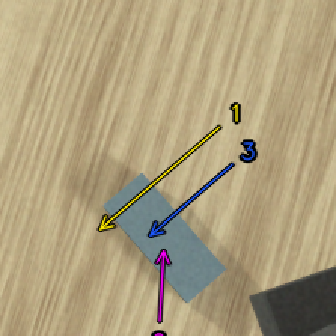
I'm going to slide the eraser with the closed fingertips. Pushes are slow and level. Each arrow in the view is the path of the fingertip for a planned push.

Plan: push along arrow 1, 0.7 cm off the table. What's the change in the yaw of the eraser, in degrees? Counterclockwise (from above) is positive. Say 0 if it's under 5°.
53
